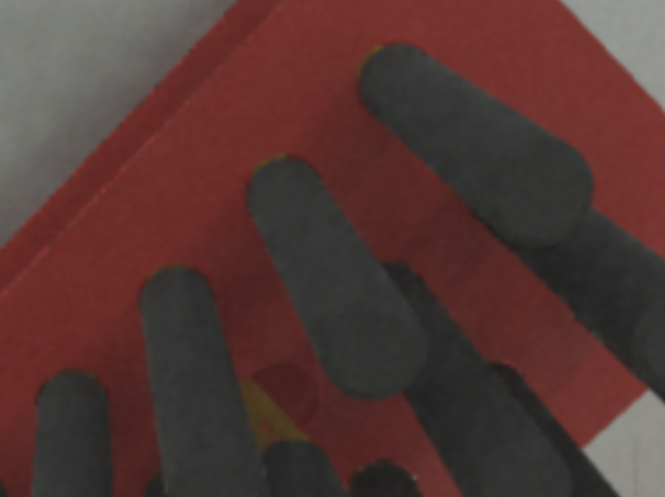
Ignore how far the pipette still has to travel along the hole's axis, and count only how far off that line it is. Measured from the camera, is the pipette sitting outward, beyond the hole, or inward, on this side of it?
Inward
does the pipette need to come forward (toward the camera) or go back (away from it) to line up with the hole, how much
back, 4.7 mm
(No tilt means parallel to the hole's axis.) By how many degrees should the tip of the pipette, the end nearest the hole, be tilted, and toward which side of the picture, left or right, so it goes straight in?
3° to the right
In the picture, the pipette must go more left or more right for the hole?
More right
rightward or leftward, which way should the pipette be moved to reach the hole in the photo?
rightward
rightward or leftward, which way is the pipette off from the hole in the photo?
leftward
